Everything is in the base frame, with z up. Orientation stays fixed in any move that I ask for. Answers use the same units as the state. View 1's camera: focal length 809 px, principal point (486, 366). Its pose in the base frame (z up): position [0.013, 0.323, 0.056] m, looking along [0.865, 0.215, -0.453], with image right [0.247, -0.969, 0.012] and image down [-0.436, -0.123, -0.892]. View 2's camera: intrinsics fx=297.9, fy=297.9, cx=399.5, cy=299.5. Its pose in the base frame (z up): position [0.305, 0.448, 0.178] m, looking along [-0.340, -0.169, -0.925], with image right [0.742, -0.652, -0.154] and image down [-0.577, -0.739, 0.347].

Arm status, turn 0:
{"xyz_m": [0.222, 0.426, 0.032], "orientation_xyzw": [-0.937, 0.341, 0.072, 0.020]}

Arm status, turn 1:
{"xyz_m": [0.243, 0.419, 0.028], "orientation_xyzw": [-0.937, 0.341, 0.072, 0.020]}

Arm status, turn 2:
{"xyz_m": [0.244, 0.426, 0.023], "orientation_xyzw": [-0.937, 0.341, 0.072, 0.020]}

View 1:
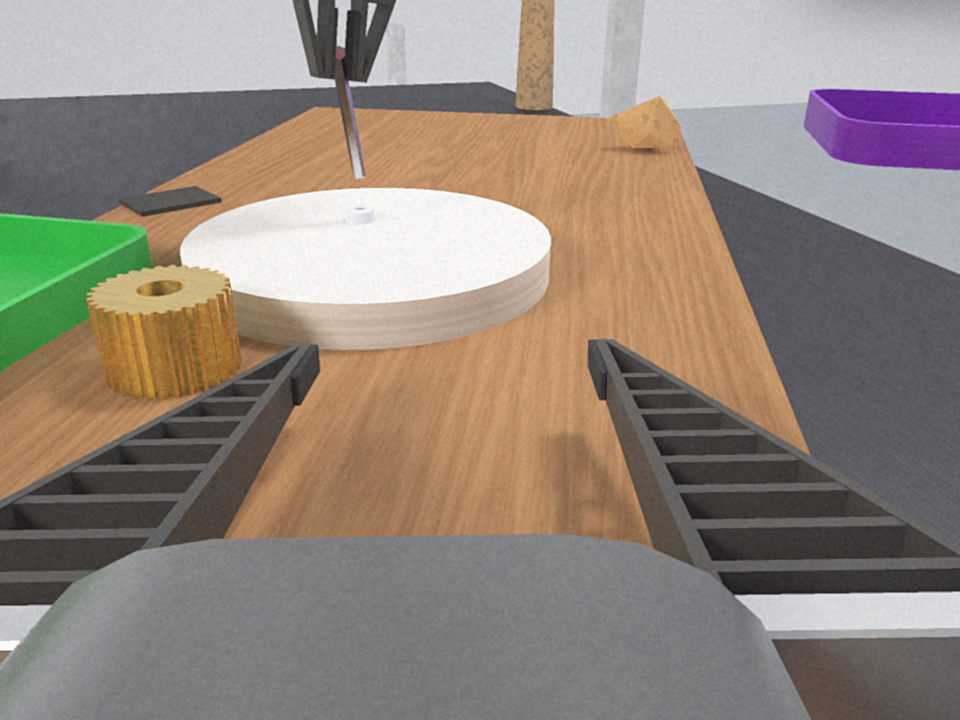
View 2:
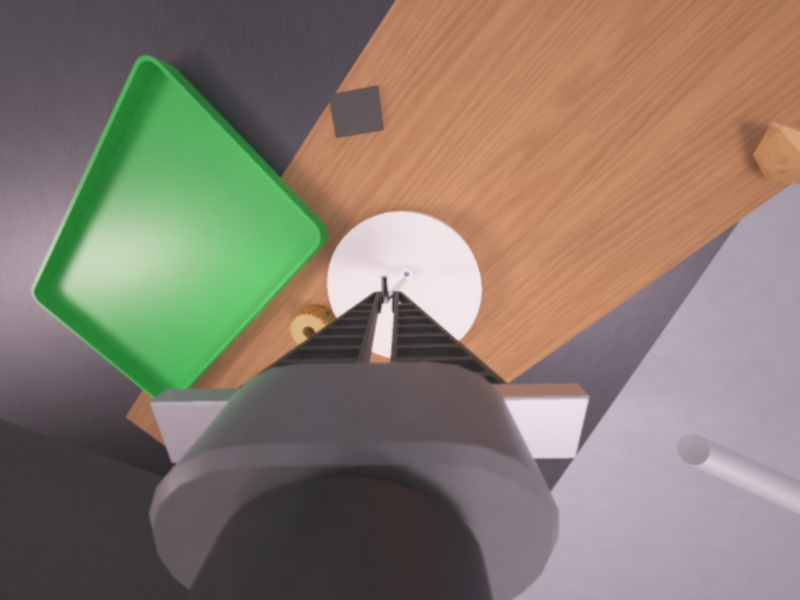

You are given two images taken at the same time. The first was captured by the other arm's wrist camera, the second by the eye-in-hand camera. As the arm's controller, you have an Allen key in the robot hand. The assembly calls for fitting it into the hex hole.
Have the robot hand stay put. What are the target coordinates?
[0.244, 0.426, 0.023]
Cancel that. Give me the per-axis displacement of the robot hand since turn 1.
[0.001, 0.007, -0.005]
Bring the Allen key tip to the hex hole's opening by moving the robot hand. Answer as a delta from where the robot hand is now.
[0.001, 0.001, -0.010]
